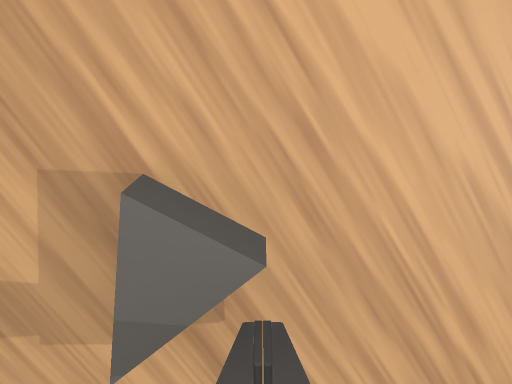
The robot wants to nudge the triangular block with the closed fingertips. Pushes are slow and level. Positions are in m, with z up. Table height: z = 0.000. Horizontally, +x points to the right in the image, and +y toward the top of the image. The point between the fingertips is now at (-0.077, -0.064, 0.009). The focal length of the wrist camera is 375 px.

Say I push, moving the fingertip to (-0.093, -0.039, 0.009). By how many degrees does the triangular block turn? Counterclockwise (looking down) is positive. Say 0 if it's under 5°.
44
